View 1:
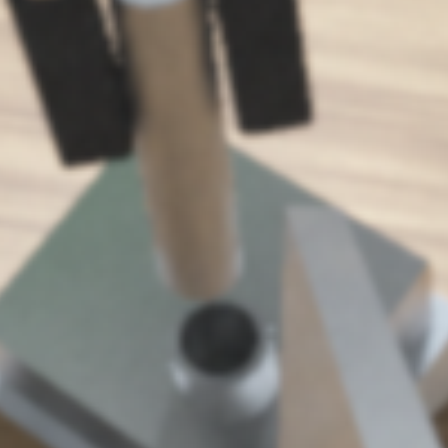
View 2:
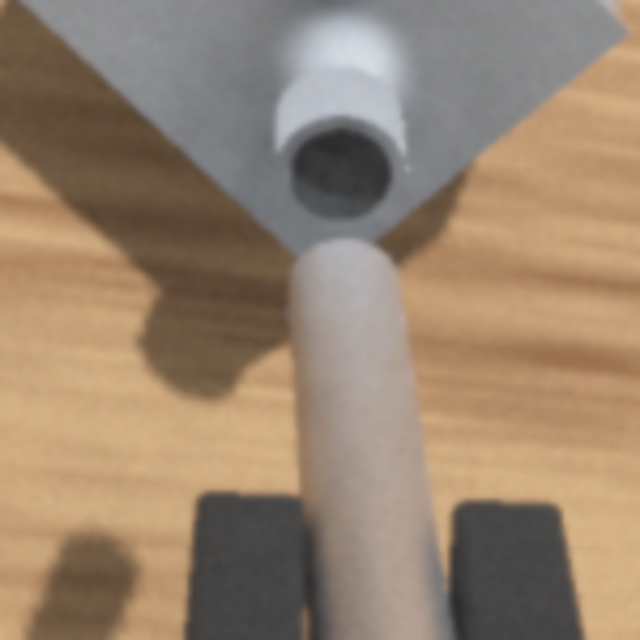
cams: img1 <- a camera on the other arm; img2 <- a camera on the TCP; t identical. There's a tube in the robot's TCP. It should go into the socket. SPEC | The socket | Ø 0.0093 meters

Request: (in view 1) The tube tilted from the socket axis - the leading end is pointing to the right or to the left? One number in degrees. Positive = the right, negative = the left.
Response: -2
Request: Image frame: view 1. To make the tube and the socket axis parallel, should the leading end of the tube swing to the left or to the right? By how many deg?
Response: 2° right
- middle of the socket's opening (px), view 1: [218, 338]
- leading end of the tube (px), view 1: [199, 262]
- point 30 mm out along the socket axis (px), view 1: [187, 213]
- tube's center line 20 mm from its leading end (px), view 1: [185, 168]
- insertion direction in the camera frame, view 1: [0.17, 0.60, 0.78]
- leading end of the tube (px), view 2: [343, 288]
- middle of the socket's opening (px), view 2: [340, 175]
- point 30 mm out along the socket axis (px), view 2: [345, 364]
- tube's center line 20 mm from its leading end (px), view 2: [359, 436]
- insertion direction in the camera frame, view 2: [0.02, -0.36, 0.93]
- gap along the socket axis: 19 mm
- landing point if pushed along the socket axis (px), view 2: [340, 174]
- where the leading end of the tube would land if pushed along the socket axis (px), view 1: [218, 338]
